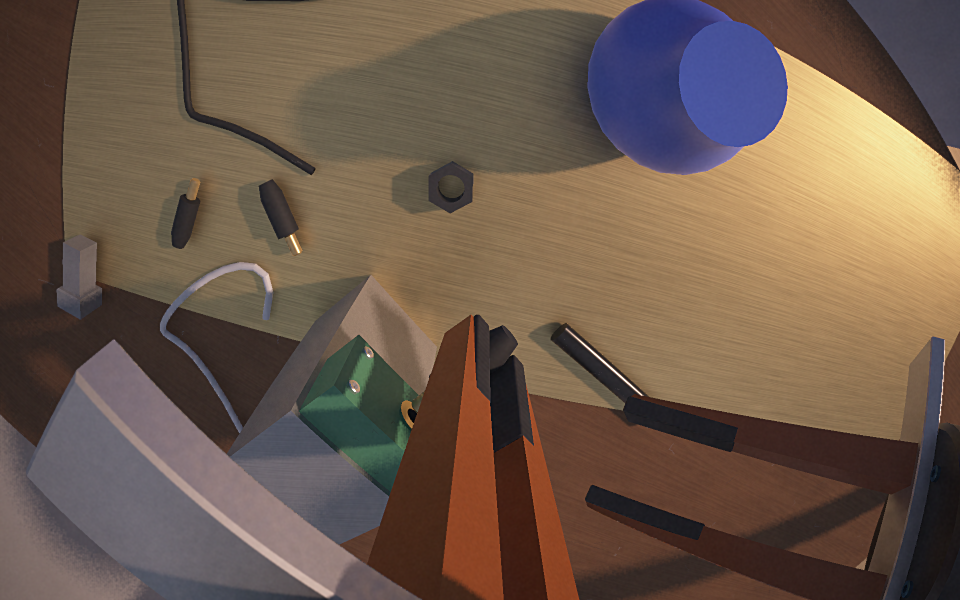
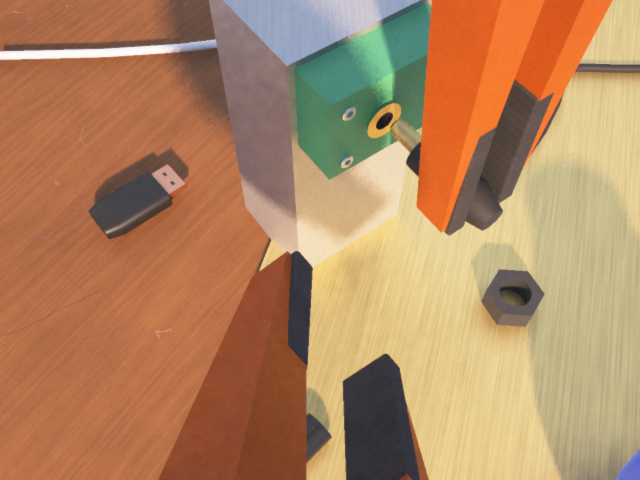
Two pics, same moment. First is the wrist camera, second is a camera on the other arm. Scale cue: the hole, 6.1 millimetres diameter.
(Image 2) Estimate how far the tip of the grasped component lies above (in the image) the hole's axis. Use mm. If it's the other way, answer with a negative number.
+1.5

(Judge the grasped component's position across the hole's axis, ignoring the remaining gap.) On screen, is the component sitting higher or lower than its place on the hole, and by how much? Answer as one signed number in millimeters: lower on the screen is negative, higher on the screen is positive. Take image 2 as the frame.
+1.5 mm

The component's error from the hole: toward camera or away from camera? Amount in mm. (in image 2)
Away from camera, 1.3 mm.

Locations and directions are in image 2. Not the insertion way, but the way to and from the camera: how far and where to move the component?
1.3 mm closer to the camera

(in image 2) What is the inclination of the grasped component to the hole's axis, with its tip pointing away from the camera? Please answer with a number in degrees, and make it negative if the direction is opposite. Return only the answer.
-5

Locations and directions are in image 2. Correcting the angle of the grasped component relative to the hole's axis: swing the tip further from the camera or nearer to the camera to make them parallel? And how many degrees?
5° further
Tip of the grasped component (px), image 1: (415, 408)
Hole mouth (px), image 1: (413, 416)
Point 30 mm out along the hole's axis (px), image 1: (488, 368)
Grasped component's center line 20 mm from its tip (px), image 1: (463, 371)
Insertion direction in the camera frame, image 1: [-0.79, 0.57, 0.23]
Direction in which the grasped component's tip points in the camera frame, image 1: [-0.76, 0.63, 0.16]
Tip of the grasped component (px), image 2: (395, 124)
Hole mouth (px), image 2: (384, 120)
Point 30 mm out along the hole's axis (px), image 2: (456, 191)
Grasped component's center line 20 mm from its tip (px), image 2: (444, 172)
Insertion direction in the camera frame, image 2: [-0.59, -0.69, 0.43]
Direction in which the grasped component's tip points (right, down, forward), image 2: [-0.62, -0.71, 0.34]
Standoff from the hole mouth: 2.6 mm
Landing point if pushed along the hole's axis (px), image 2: (389, 118)
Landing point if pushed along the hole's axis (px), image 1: (409, 412)
